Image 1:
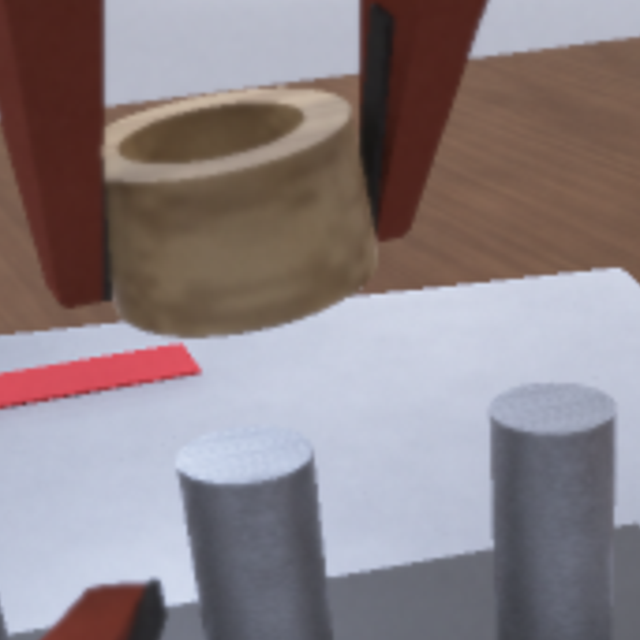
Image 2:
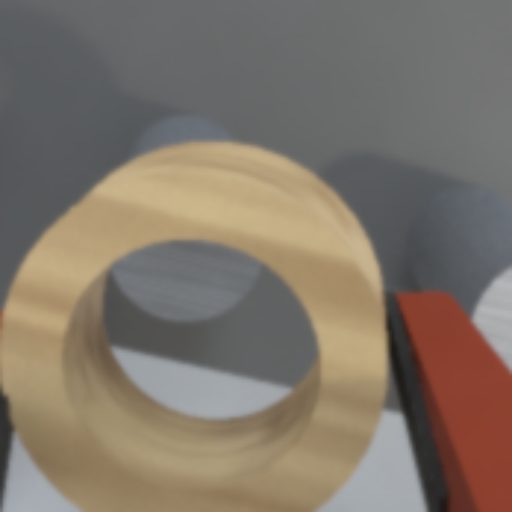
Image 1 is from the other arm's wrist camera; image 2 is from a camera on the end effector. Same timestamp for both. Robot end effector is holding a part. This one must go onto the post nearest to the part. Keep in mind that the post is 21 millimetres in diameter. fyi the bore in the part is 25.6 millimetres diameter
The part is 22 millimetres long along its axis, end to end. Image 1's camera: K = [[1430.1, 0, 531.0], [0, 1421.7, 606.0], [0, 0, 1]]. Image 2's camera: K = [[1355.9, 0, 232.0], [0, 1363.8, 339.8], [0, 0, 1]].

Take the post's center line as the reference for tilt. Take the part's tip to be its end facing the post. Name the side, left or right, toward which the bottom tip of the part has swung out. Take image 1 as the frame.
right
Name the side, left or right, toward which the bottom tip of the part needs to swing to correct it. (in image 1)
left
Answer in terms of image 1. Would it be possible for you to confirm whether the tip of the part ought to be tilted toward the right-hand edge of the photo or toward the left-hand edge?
It ought to be tilted toward the left-hand edge.
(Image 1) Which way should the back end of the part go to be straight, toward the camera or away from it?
Away from the camera, by 2.7°.
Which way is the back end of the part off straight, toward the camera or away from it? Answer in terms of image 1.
Toward the camera, by 2.7°.
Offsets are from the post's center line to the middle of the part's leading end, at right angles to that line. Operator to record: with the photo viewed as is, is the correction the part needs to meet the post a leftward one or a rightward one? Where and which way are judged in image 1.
Leftward
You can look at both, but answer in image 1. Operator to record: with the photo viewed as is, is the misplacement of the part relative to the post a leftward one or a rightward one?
Rightward
